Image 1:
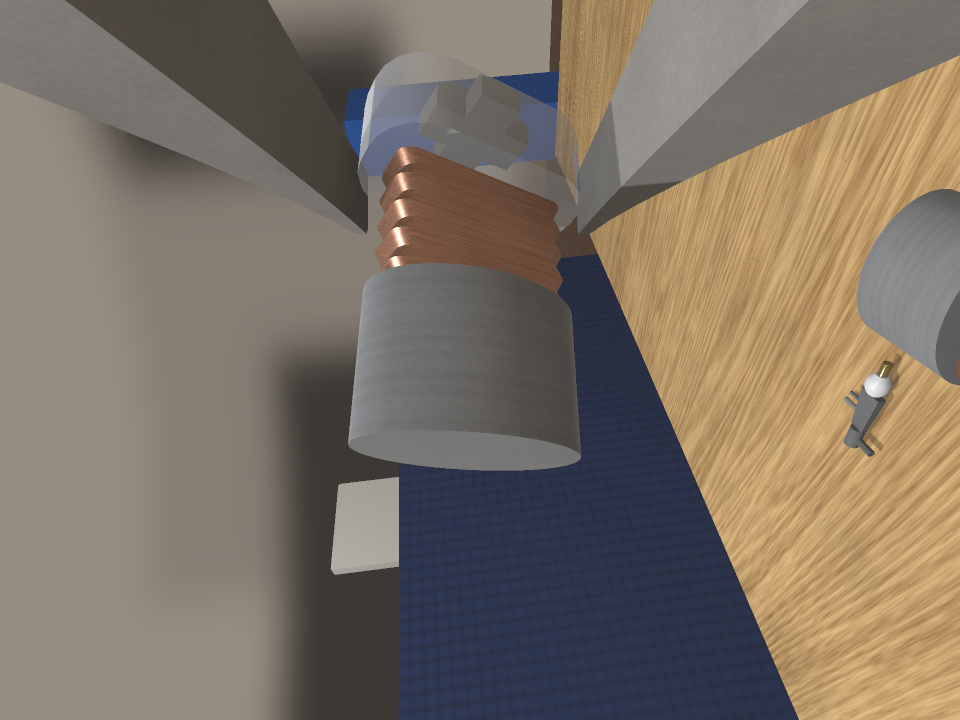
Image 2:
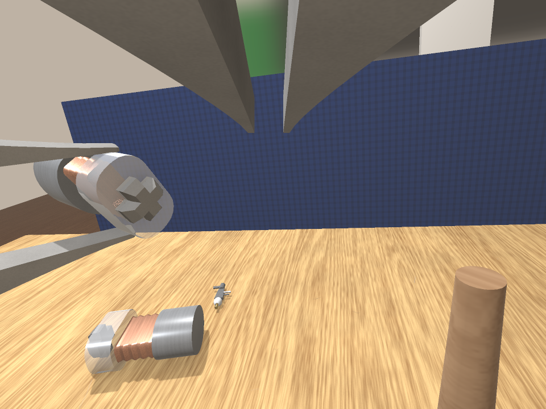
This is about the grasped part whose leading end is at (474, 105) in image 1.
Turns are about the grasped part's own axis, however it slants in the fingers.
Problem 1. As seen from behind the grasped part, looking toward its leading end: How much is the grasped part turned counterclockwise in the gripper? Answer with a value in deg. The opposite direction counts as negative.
-30
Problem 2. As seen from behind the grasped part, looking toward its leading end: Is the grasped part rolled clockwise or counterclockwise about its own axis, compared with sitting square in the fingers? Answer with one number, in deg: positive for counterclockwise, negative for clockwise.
-30
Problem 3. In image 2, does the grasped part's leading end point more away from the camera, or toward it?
toward
